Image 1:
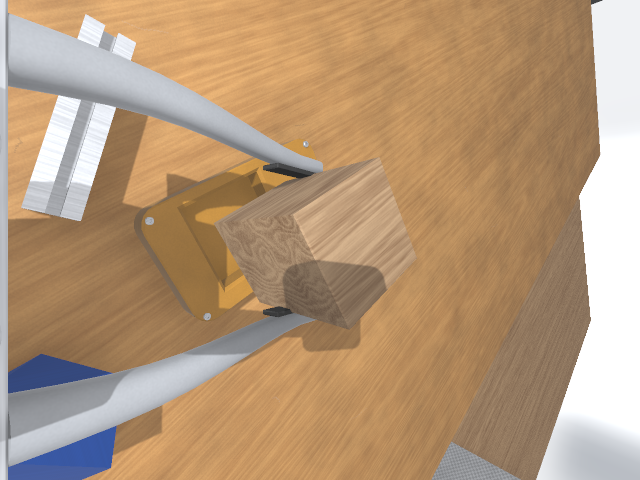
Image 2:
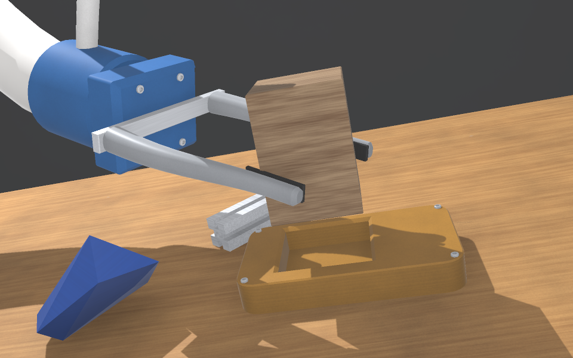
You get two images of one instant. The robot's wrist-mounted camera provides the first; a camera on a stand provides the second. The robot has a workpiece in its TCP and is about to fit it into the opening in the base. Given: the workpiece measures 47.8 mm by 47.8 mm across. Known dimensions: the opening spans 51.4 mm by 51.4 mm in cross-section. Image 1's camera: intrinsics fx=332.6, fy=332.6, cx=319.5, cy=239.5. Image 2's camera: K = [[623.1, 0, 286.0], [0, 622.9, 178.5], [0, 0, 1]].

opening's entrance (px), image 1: (242, 228)
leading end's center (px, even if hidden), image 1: (272, 240)
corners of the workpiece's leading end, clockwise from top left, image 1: (214, 223), (284, 182), (319, 253), (259, 300)
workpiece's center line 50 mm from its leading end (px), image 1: (332, 240)
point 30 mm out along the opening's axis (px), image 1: (269, 230)
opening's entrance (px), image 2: (325, 242)
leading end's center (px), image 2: (318, 204)
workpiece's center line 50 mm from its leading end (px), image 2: (302, 116)
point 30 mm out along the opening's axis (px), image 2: (316, 195)
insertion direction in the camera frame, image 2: [0.18, 0.92, 0.34]
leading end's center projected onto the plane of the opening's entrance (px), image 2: (326, 248)
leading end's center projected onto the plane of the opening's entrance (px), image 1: (248, 237)
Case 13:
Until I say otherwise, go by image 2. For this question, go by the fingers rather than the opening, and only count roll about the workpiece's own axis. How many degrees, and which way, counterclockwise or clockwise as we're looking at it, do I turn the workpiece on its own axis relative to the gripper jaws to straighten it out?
31 degrees clockwise
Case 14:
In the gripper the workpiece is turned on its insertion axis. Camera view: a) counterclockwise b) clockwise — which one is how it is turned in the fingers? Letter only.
a
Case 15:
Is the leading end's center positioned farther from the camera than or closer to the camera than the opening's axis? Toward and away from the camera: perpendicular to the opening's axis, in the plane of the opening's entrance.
closer
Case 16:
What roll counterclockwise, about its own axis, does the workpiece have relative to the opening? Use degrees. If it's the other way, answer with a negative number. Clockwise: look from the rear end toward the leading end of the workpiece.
1
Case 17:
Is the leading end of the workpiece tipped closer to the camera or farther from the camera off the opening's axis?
closer
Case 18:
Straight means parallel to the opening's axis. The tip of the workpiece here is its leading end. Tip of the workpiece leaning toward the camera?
Yes
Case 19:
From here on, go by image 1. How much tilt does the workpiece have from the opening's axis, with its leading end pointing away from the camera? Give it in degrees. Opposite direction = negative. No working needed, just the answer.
2
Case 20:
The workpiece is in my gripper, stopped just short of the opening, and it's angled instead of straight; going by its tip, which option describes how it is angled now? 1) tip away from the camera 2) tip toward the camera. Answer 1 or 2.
1
